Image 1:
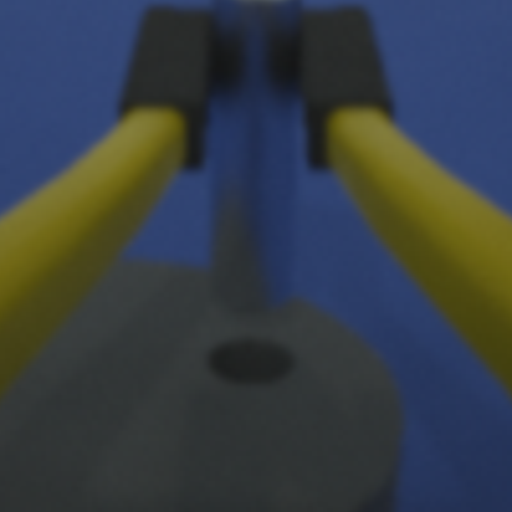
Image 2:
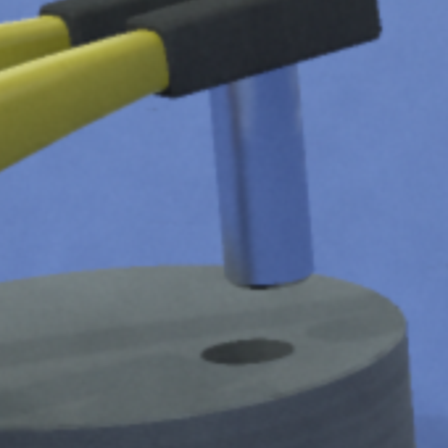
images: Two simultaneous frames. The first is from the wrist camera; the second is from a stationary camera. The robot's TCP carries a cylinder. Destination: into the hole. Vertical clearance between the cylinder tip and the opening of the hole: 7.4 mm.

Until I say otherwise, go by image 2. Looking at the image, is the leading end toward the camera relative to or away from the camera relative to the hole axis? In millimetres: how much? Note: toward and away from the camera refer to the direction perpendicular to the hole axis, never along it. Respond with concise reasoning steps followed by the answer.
Image 2: leading end at (270, 279), hole at (247, 351)
Image 1: leading end at (250, 294), hole at (250, 361)
Let g be the gap along the axis, d the offset away from image 2's camera, and s the offset to the right in image 2
s ≈ 3.1 mm
In image 2 it looks 7.8 mm out along the axis: 0.96 g + 0.27 d = 7.8
In image 1 it looks -0.2 mm across the axis (right is positive): -0.85 d + 0.53 s = -0.2
Solving: g = 7.5 mm, d = 2.2 mm
=> Away, 2.2 mm
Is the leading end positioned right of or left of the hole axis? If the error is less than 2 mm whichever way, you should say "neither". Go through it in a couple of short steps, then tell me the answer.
Leading end at (270, 279), hole at (247, 351)
Gap along the axis ≈ 7.4 mm
Pushed straight in, it lands at (275, 344)
Its miss has a component of 28.4 px right
Scale that way ≈ 9.19 px/mm
Offset = 28.4 / 9.19 = 3.1 mm
=> Right
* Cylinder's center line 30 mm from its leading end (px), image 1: (255, 67)
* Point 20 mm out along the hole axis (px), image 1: (254, 219)
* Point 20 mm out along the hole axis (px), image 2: (232, 176)
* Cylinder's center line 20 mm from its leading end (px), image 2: (255, 103)
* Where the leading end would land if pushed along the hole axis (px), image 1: (248, 344)
